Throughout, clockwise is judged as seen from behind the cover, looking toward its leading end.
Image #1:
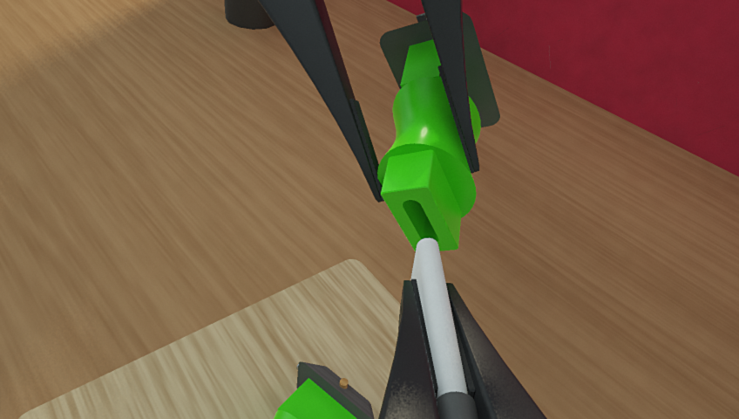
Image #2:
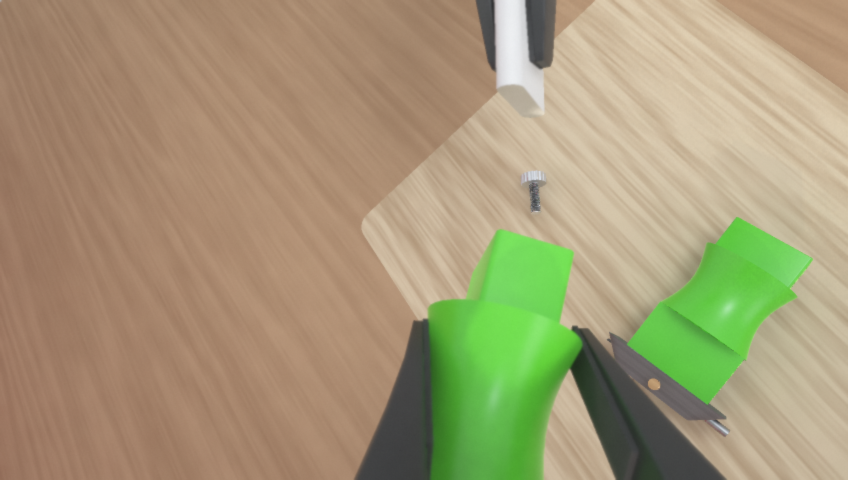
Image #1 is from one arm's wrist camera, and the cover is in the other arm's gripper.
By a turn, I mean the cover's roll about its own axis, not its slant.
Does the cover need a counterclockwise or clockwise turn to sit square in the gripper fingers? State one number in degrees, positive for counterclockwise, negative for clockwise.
1
